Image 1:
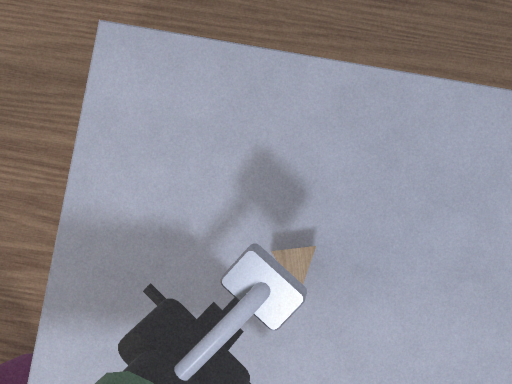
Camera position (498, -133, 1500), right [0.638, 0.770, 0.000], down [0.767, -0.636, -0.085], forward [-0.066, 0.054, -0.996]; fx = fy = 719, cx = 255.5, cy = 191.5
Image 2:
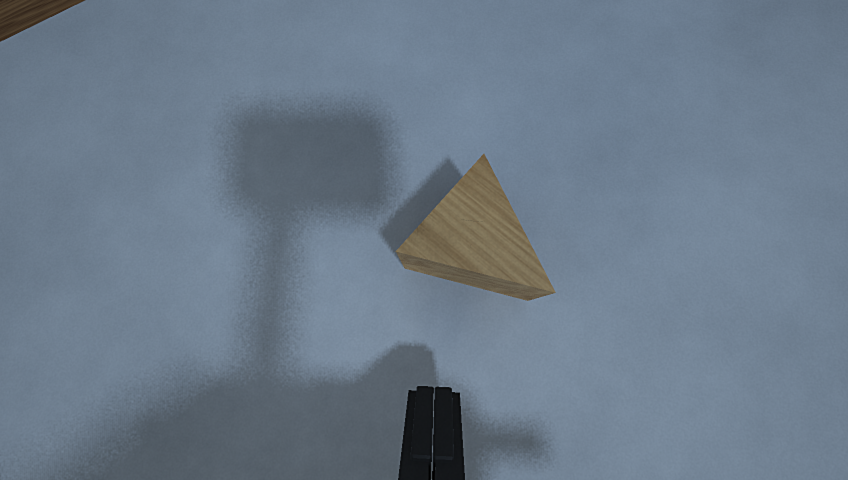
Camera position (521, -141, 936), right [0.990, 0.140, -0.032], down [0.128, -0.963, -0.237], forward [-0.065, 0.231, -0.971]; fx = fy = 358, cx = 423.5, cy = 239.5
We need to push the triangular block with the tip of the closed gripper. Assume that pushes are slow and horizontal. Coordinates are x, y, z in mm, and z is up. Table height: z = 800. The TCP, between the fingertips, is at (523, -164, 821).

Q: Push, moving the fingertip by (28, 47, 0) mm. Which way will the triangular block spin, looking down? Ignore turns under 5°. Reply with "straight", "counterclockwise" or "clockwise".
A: counterclockwise

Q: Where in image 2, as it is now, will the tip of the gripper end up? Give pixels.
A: (539, 263)

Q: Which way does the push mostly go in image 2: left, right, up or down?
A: up
